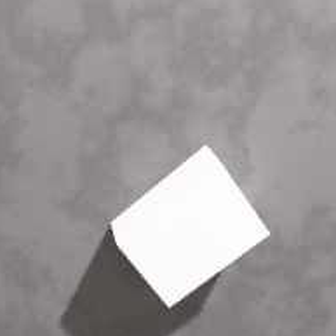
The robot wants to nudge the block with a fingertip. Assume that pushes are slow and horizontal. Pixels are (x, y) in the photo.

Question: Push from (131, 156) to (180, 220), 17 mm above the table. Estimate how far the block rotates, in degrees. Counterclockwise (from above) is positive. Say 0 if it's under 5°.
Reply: 0

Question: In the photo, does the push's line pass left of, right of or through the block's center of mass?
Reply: Through it

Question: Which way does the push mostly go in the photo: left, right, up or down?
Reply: down
